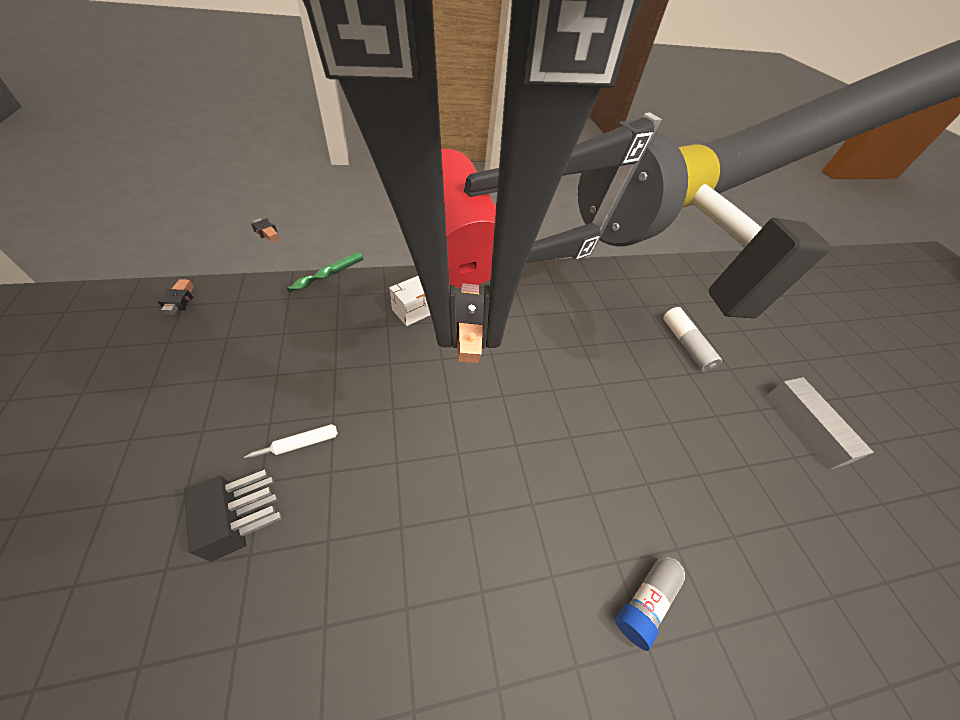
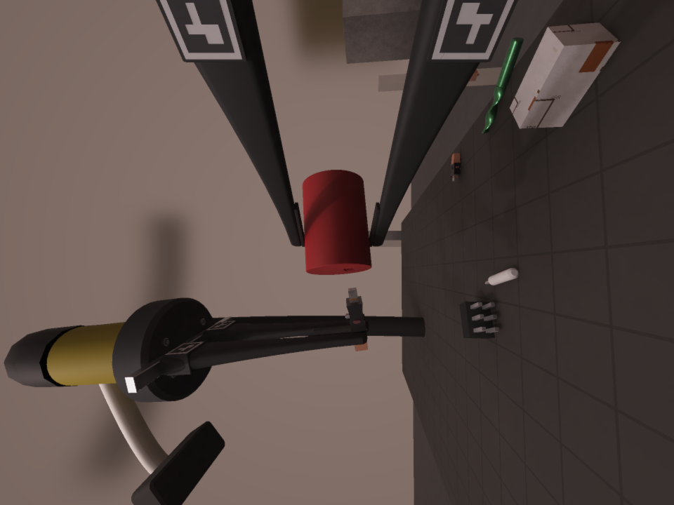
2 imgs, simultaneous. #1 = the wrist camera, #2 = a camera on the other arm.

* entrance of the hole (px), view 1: (468, 267)
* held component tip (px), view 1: (469, 287)
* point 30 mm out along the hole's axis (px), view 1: (489, 316)
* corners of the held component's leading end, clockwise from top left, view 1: (462, 283), (479, 284), (477, 292), (460, 290)
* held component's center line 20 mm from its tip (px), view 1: (469, 324)
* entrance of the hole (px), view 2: (349, 269)
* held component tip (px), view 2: (352, 289)
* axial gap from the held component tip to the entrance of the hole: 12 mm
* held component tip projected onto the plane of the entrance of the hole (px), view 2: (350, 270)
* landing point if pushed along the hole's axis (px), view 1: (462, 269)
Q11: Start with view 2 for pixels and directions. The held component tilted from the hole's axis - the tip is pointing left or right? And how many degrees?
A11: 4° left
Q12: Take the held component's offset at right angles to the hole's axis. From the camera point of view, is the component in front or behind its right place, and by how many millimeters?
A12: Behind, 3 mm
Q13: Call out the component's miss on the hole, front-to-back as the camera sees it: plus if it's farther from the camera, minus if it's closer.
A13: +3 mm
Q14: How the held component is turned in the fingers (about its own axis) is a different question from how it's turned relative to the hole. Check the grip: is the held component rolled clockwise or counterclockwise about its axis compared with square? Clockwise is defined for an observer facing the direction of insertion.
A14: clockwise
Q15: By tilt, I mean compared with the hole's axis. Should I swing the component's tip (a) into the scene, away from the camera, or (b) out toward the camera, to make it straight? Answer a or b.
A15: a
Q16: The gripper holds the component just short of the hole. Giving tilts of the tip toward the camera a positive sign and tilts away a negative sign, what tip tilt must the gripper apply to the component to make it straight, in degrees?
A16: -18°
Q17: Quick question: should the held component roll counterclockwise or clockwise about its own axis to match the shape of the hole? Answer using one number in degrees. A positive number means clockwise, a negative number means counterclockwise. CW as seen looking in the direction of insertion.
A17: -8
